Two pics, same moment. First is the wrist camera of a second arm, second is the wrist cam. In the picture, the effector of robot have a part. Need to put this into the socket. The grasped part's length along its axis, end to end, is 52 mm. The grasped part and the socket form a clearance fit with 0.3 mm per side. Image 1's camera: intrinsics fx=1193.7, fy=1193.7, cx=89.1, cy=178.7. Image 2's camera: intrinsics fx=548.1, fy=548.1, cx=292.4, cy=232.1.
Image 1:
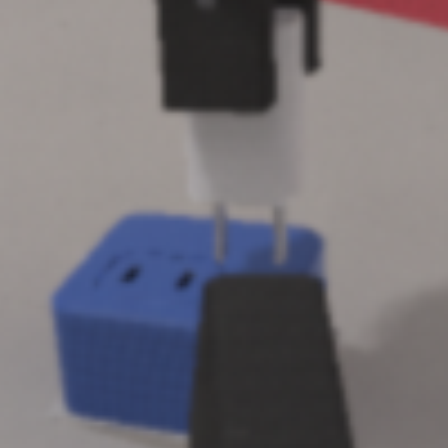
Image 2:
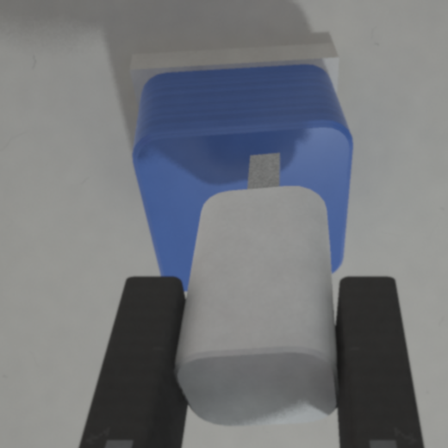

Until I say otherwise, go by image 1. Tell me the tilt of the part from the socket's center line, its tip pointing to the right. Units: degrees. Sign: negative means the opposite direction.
-1

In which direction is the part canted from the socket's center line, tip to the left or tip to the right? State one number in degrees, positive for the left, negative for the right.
1

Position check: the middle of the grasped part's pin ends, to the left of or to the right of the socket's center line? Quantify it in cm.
2.1 cm right

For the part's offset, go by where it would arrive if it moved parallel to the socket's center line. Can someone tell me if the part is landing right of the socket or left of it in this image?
It's landing right of it.

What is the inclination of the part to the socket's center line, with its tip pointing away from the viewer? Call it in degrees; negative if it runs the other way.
-7

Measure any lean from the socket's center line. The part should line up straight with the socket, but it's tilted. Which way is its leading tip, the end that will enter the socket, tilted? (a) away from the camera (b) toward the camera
b

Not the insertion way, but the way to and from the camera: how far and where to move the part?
5 mm farther from the camera

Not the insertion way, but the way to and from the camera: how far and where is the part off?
5 mm too close to the camera

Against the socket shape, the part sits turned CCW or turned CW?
CCW

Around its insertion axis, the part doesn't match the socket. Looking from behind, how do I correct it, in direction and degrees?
Clockwise by 6°

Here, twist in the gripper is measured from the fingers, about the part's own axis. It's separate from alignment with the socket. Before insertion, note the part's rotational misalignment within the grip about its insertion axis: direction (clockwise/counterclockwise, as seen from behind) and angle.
Counterclockwise, 6°

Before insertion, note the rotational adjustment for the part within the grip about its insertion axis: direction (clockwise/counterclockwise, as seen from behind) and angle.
Clockwise, 6°
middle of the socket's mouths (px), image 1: [158, 277]
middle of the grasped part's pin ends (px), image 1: [252, 259]
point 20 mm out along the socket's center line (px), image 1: [150, 194]
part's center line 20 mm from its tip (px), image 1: [248, 169]
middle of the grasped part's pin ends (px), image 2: [269, 179]
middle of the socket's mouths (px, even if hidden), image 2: [279, 230]
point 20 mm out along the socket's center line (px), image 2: [289, 289]
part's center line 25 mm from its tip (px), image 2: [265, 263]
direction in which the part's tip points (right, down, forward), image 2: [0.00, -0.71, 0.71]
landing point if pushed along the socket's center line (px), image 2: [267, 164]
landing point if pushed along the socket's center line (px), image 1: [253, 281]
